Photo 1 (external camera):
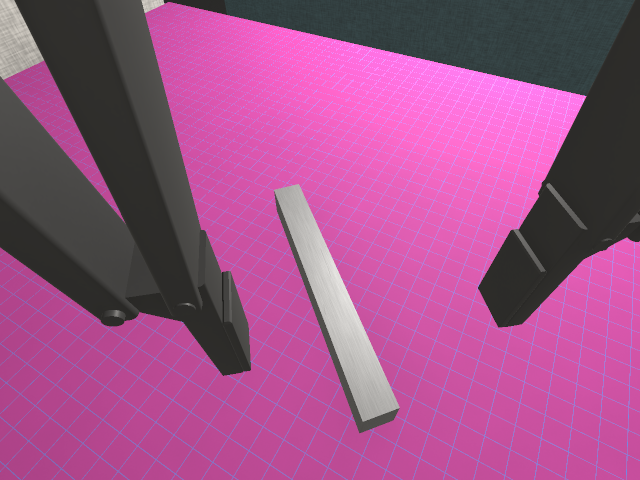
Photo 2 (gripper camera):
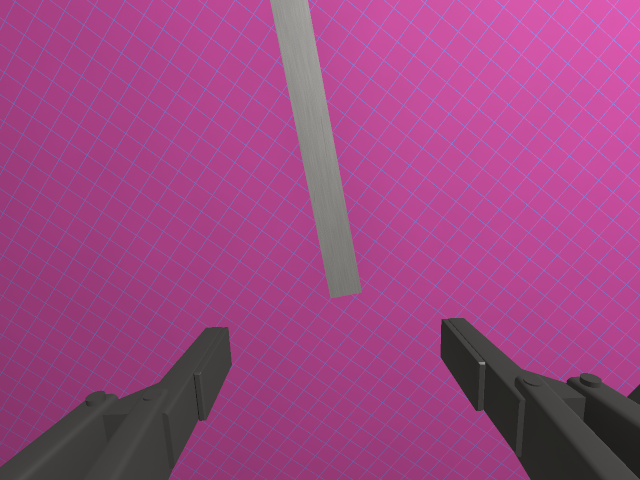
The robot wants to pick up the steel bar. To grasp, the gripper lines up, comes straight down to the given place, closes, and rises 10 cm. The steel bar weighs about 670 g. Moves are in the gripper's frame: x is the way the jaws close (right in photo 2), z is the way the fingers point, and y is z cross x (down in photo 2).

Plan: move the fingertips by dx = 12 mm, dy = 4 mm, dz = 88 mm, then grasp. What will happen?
It swings in the fingers, since they grip too far from its center of mass.
